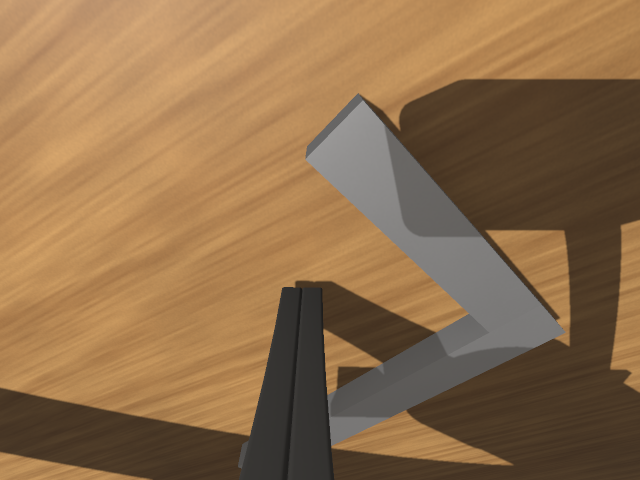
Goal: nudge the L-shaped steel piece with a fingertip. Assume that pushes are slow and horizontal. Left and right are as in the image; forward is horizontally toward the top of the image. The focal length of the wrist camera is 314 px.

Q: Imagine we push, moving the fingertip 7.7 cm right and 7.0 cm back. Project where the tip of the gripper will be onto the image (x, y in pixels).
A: [471, 413]

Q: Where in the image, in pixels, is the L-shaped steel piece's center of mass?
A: [384, 357]

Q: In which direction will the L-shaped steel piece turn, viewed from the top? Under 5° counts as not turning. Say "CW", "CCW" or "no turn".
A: no turn
